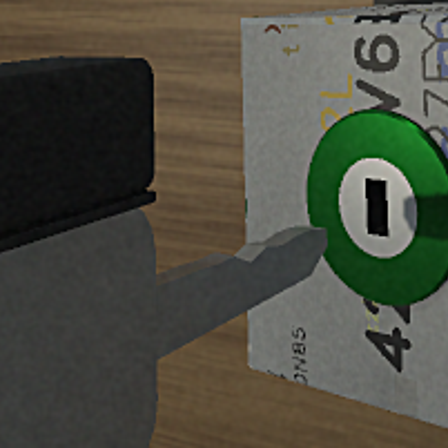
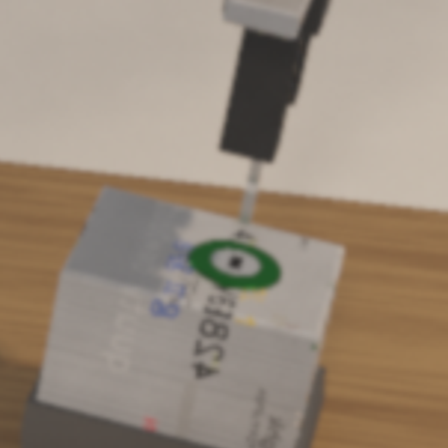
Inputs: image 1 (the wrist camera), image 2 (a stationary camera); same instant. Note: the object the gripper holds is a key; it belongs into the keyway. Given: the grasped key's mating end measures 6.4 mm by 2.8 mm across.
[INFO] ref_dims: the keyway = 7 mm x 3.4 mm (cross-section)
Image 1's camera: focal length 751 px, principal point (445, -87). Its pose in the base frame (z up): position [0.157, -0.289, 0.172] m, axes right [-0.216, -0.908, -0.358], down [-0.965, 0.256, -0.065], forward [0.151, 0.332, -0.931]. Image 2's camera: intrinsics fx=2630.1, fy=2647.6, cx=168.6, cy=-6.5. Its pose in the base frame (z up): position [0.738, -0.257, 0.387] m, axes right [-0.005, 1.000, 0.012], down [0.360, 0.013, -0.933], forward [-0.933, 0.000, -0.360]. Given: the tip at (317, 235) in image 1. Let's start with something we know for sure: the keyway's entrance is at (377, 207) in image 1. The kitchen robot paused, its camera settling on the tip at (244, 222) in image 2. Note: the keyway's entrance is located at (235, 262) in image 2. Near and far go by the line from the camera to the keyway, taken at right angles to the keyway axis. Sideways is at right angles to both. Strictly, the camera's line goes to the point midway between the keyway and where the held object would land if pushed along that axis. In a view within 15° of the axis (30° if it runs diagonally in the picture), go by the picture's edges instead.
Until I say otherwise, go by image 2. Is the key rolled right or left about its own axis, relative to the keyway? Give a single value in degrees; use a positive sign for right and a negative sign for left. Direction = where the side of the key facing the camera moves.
0
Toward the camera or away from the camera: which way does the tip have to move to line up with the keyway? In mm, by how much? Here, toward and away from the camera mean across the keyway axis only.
0 mm
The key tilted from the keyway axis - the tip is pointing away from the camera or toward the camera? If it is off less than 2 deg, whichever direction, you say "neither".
neither
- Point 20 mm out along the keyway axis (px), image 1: (265, 260)
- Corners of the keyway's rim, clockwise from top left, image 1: (365, 178), (386, 180), (388, 237), (367, 233)
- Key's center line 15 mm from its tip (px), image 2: (255, 169)
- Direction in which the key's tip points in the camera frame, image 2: [-0.18, 0.91, 0.38]
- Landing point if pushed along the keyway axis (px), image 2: (235, 262)
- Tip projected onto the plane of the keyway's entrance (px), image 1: (377, 207)
